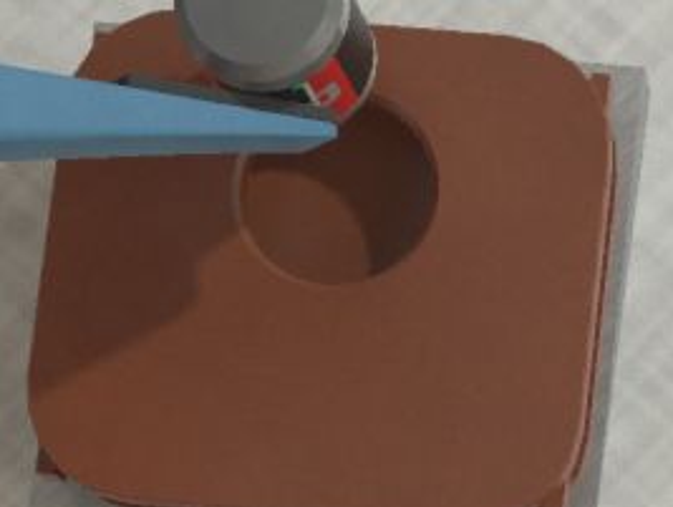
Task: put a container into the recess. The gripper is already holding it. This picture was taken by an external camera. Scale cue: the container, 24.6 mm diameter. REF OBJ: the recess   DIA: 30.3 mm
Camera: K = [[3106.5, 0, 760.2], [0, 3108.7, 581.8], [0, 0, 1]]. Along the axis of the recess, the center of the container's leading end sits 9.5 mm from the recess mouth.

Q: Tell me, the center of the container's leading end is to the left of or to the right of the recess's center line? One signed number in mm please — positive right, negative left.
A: -4.3

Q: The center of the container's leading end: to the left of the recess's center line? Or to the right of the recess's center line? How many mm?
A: 4.3 mm left

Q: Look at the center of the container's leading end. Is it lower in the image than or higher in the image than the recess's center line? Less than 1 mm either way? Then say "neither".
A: Higher

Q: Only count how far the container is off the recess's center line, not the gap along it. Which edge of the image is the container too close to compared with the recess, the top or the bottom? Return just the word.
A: top

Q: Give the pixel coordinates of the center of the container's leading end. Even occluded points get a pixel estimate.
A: x=298, y=64

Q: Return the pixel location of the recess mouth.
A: x=335, y=188

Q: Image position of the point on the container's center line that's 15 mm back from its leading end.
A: x=279, y=33

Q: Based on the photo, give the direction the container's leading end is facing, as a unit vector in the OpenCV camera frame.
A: [0.04, 0.15, 0.99]

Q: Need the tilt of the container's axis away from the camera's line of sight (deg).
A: 21

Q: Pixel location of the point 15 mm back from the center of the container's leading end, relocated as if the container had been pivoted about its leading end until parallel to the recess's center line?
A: x=279, y=33

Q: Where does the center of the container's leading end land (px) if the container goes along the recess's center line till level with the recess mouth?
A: x=310, y=83

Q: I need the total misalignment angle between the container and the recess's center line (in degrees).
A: 0
